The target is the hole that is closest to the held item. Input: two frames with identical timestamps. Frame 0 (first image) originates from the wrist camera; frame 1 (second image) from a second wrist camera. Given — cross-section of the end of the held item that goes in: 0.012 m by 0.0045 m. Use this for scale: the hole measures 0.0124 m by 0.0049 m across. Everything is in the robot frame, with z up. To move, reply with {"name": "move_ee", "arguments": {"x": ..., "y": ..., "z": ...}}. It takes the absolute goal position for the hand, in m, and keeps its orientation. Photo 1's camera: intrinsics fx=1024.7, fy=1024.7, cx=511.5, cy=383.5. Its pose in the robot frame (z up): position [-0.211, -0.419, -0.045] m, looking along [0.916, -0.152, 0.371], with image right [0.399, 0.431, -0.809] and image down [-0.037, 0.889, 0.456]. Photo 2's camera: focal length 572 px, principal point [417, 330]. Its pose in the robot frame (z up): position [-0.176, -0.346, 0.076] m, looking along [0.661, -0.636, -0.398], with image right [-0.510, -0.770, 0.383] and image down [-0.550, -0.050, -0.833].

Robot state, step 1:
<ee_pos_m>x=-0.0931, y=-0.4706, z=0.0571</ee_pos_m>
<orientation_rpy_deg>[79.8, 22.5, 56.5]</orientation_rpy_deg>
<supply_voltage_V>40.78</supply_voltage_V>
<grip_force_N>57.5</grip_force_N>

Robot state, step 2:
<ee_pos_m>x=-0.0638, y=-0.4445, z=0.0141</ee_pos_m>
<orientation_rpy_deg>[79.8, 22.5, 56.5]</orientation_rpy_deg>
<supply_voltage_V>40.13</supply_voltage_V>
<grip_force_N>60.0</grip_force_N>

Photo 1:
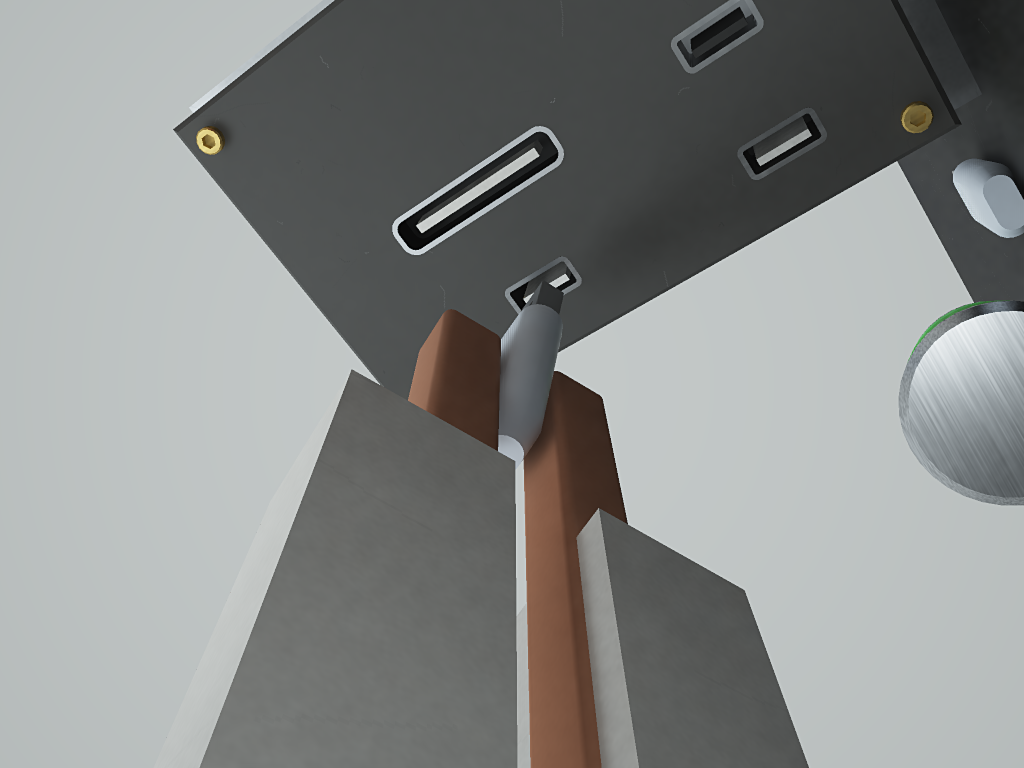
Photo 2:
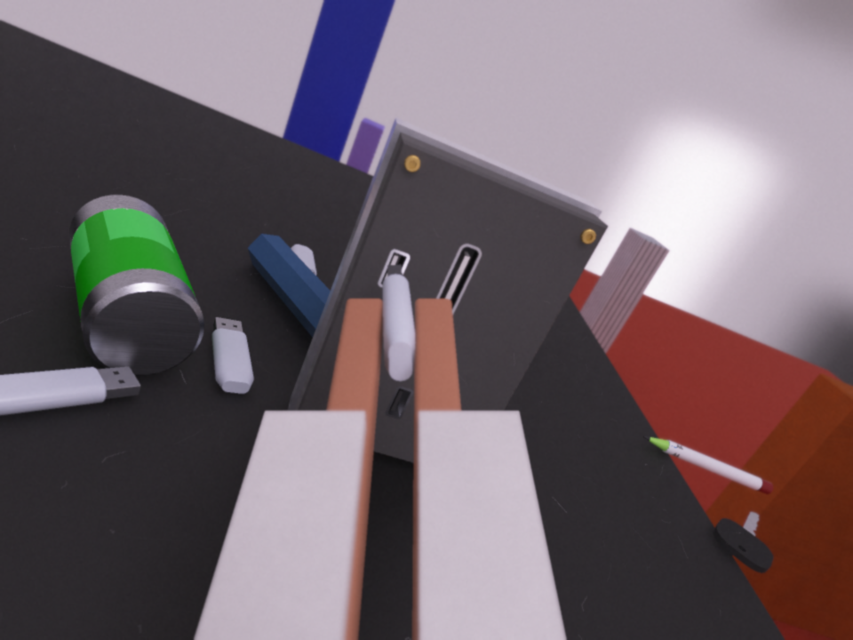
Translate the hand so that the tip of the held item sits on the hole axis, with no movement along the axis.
{"name": "move_ee", "arguments": {"x": -0.0638, "y": -0.4445, "z": 0.0139}}

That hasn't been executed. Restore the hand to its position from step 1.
{"name": "move_ee", "arguments": {"x": -0.0931, "y": -0.4706, "z": 0.0571}}
